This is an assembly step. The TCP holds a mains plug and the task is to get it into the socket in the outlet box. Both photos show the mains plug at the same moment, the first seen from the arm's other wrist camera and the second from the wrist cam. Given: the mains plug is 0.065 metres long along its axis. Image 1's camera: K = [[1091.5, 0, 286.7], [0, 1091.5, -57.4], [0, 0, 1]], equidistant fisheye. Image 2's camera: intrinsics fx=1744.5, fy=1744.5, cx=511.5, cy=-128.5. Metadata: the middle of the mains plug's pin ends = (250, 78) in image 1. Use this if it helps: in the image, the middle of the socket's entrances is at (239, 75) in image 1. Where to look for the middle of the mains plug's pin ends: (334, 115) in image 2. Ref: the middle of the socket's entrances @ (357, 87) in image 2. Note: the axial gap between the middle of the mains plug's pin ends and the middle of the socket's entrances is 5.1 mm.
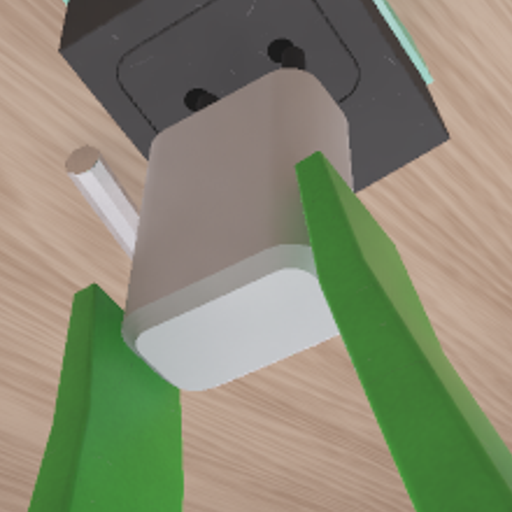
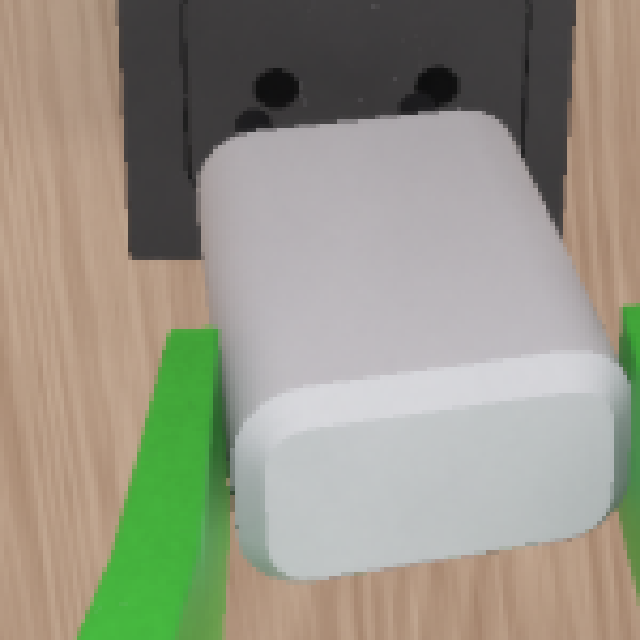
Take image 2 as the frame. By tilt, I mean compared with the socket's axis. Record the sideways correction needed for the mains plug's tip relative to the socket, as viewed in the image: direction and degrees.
Right, 7°
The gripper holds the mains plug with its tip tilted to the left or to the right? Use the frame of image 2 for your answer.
The tip is tilted to the left.
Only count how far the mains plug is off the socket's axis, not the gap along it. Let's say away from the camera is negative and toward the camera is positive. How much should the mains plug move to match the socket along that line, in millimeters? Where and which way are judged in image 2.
+1 mm
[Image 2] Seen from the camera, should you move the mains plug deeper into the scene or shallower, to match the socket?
Shallower
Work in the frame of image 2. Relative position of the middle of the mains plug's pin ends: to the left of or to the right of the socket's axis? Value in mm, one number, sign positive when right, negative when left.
-3
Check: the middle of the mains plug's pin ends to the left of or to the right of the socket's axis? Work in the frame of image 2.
left
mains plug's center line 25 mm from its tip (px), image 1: (247, 159)
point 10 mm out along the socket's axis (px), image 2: (359, 129)
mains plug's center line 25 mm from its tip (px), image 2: (368, 228)
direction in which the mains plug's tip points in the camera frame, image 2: [-0.23, -0.34, 0.91]
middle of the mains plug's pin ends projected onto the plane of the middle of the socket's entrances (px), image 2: (334, 94)
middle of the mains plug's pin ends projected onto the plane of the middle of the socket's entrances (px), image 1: (248, 65)
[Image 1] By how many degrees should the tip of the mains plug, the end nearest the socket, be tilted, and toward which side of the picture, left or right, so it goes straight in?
6° to the left
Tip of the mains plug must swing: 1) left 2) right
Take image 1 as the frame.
1
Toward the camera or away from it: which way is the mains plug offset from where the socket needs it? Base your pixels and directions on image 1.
Toward
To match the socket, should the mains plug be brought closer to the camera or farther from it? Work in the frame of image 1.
Farther
